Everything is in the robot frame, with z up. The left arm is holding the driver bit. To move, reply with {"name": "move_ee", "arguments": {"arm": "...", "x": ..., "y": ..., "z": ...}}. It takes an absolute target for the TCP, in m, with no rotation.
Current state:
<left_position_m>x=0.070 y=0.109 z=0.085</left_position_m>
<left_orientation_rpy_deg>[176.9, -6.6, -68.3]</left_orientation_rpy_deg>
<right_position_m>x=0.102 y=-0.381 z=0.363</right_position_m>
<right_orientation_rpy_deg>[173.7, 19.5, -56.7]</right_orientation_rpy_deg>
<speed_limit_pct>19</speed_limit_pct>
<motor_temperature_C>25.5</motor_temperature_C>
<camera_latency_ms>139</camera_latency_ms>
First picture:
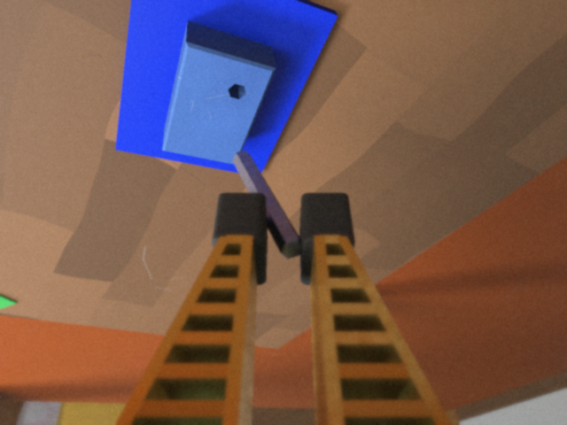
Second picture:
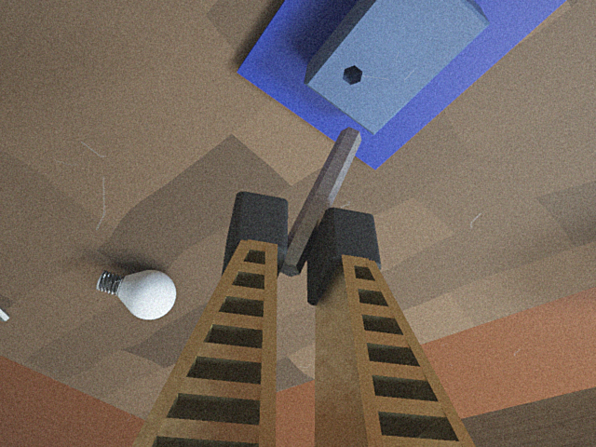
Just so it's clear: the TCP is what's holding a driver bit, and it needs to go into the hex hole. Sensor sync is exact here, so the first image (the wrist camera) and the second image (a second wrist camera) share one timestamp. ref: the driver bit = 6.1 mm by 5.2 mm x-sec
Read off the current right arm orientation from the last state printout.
[173.7, 19.5, -56.7]
